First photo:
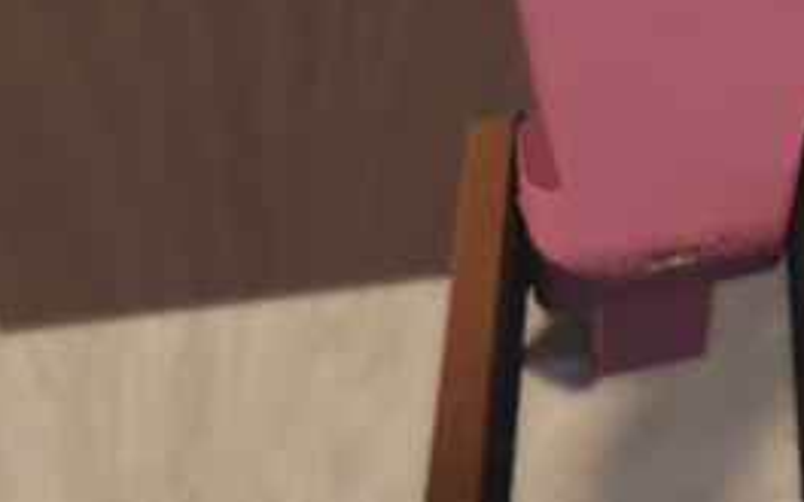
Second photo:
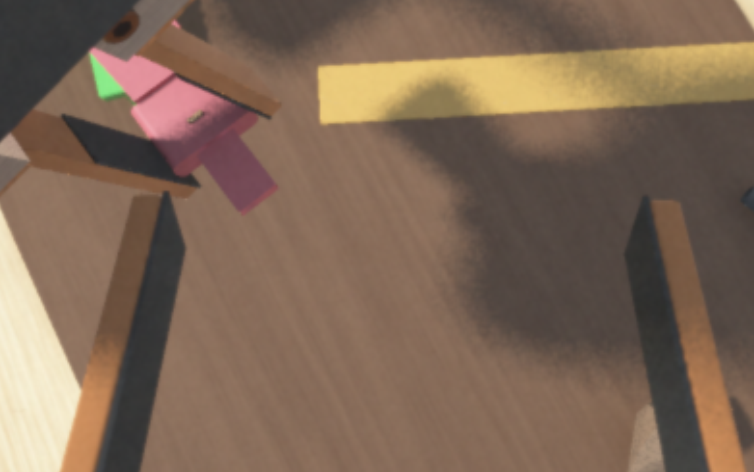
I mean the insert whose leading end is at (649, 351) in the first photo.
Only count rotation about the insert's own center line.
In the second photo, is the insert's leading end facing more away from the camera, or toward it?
Toward
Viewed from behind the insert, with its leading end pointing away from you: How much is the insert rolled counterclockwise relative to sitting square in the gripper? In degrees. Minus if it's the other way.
15.0
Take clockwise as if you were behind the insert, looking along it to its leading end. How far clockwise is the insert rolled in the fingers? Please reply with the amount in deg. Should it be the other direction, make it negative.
-15.0
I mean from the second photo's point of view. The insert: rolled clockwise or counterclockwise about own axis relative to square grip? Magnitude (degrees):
Clockwise, 15.0°
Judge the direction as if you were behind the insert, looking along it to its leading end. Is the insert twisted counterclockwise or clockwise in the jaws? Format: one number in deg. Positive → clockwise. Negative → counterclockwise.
-15.0
